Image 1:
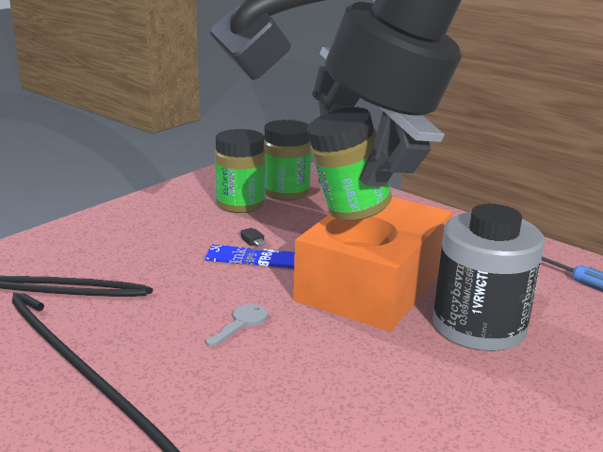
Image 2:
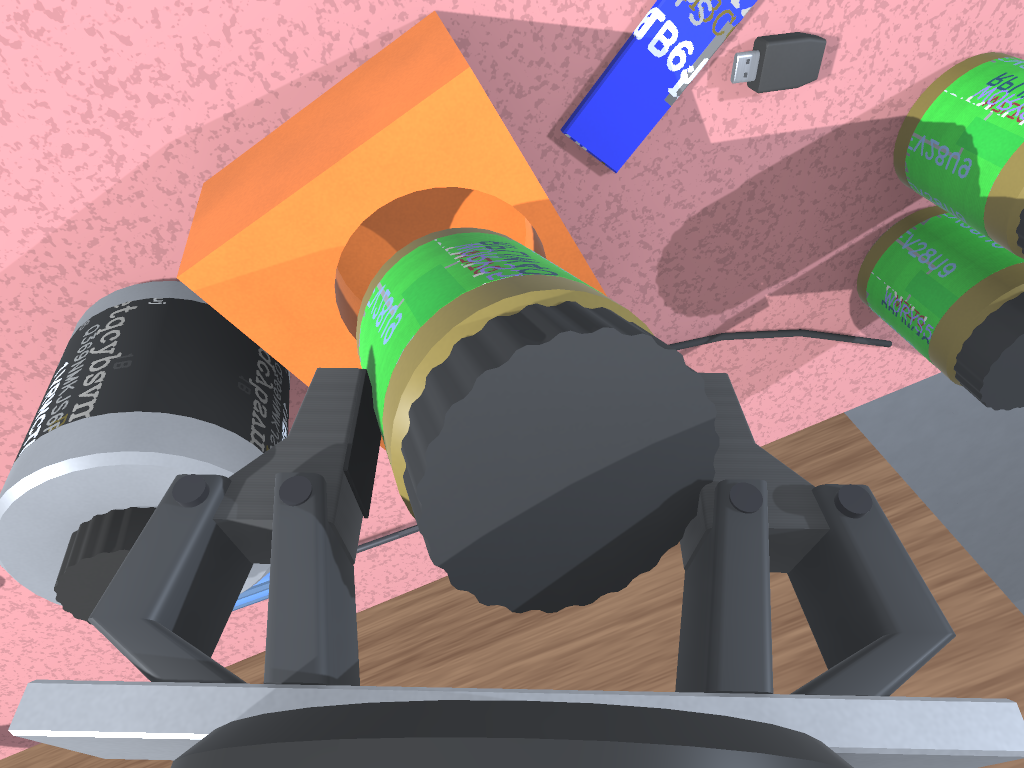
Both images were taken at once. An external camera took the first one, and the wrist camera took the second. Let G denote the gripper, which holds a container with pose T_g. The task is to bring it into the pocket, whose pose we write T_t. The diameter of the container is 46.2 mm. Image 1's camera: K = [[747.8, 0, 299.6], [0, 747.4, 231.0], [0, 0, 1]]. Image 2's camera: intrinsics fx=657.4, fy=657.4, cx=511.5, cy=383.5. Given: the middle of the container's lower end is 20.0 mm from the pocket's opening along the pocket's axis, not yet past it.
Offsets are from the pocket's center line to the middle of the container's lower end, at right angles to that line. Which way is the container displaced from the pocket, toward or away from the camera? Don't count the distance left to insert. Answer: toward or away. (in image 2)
toward
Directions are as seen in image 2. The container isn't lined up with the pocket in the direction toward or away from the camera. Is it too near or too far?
Too near
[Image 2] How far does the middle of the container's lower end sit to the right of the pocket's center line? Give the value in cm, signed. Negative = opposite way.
0.09
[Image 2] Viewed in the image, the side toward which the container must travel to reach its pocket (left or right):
Left
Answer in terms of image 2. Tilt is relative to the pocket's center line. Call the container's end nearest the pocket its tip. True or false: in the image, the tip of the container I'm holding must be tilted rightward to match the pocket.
True
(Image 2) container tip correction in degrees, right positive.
8
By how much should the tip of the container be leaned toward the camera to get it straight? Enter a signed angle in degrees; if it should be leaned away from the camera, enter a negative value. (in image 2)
16°
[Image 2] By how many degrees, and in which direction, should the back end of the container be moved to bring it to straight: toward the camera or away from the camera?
16°, away from the camera
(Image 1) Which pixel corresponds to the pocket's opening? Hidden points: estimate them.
[361, 230]
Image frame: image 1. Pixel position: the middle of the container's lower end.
[360, 205]
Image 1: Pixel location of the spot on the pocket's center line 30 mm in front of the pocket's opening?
[364, 192]
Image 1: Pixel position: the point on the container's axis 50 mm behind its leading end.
[344, 142]
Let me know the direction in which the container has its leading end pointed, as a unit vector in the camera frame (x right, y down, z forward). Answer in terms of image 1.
[0.27, 0.84, 0.48]
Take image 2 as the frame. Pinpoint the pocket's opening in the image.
[444, 288]
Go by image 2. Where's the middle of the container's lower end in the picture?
[461, 330]
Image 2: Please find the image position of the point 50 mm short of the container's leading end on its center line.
[537, 429]
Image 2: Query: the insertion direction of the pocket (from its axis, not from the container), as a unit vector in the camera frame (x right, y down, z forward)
[-0.23, -0.64, 0.73]
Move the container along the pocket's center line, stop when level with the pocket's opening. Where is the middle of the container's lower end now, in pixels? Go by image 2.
[447, 283]
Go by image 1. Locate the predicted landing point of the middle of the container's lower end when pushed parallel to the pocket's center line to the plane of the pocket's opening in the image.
[359, 230]
